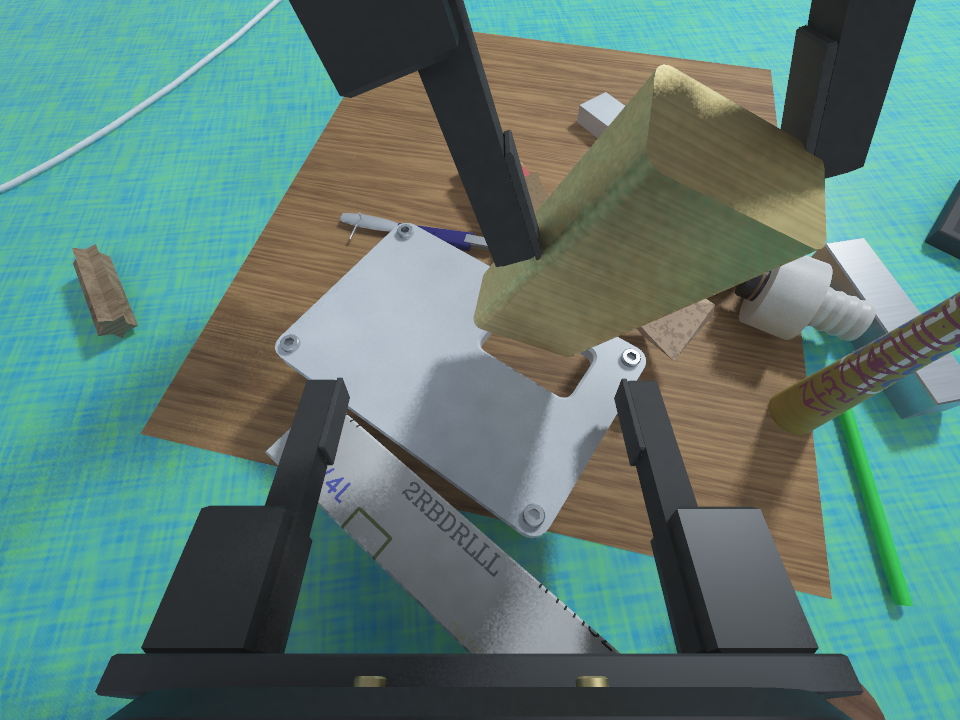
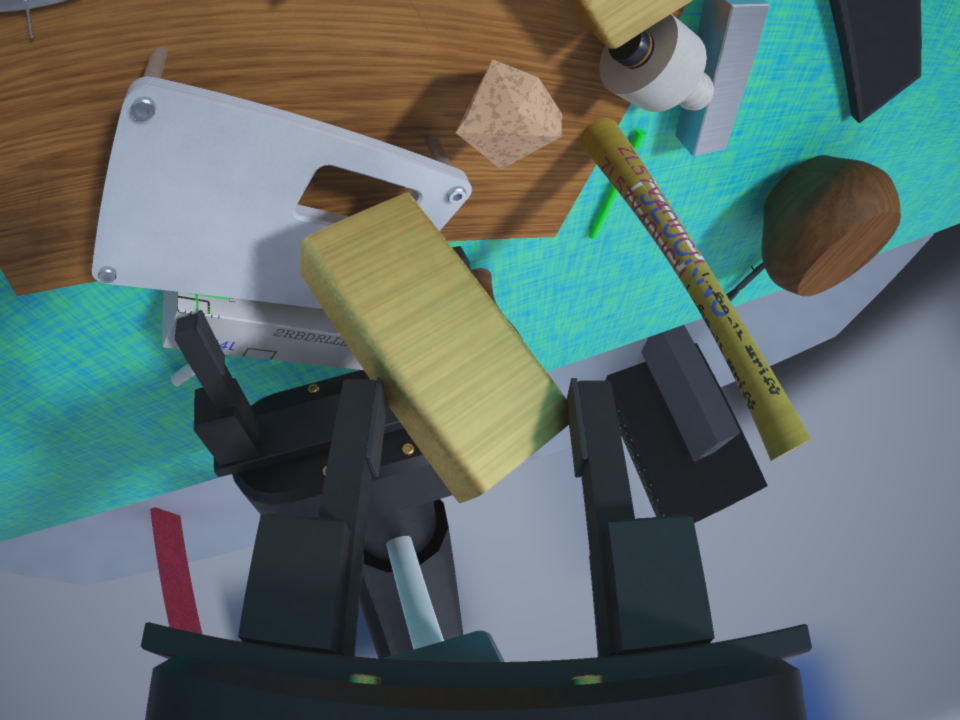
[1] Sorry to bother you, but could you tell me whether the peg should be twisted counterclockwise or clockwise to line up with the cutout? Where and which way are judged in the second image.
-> Clockwise

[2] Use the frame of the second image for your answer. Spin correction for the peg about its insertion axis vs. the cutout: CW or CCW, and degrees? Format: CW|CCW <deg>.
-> CW 25.0

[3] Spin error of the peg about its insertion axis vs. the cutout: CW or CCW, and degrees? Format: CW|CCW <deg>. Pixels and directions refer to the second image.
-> CCW 25.0

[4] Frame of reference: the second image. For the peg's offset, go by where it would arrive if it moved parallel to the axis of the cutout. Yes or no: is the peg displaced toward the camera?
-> Yes

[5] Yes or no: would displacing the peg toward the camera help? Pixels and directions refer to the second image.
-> No

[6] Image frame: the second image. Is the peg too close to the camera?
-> Yes.

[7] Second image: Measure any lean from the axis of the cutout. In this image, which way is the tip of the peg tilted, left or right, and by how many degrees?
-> Left, 18.6 degrees

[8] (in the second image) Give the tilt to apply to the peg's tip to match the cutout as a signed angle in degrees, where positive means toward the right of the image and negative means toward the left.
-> +18.6°

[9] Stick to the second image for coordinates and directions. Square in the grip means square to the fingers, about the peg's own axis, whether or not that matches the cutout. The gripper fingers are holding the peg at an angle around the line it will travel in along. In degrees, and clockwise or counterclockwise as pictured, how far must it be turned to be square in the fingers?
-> 22.5 degrees, counterclockwise

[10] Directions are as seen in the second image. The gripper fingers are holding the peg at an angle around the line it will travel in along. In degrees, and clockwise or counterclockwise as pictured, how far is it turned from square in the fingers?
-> 22.5 degrees, clockwise

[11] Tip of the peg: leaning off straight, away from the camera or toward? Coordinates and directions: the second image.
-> Toward

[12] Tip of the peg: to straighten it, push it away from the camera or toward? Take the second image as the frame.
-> Away

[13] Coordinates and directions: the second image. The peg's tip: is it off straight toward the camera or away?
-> Toward, by 15.2°.

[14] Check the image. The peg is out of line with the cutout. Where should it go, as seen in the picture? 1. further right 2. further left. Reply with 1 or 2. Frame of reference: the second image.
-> 1

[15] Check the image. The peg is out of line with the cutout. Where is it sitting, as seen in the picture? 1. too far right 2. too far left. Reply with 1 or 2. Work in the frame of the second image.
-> 2
